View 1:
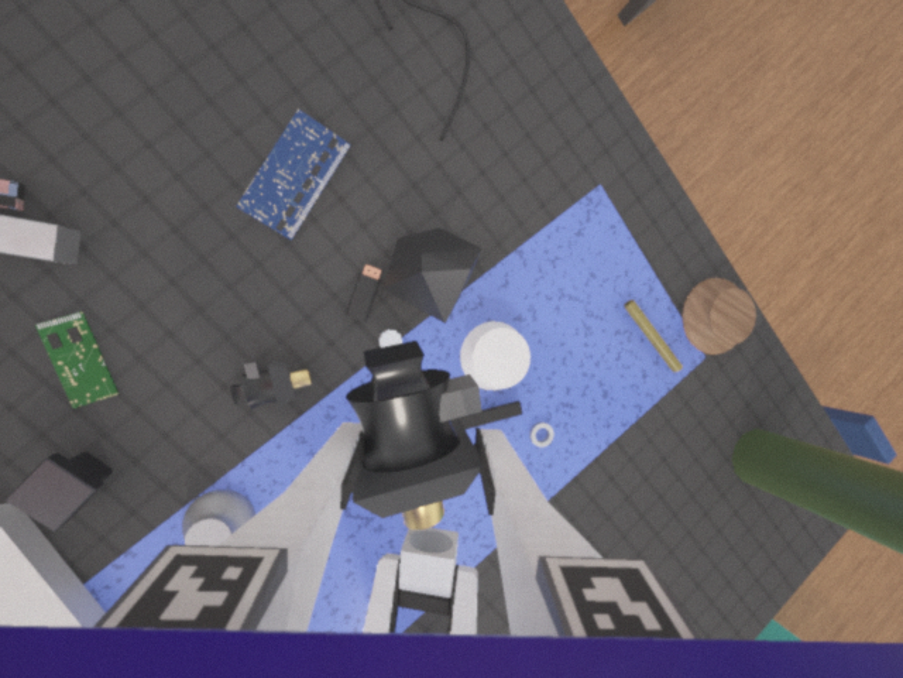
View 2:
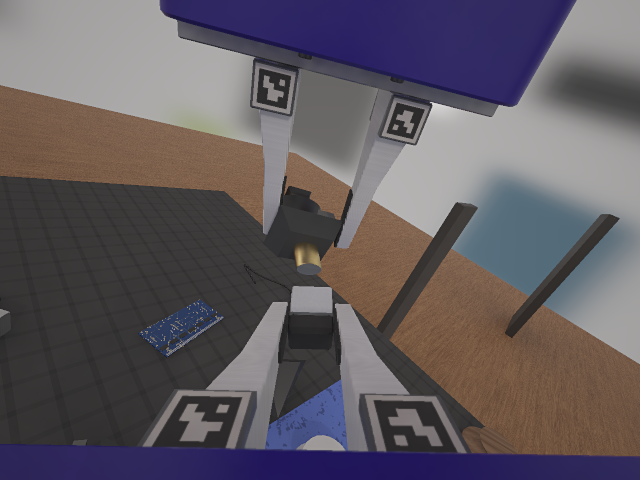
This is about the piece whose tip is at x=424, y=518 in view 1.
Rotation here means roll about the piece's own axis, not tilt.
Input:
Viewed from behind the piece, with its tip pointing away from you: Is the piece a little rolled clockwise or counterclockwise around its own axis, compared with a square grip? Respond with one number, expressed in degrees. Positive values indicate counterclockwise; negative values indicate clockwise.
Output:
+13.0

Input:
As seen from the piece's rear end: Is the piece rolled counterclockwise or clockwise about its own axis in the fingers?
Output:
Counterclockwise

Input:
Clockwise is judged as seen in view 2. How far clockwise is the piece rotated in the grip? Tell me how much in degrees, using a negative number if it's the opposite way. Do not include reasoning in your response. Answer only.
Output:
+13.0

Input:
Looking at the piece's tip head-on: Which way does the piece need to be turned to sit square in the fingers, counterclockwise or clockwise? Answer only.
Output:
Counterclockwise
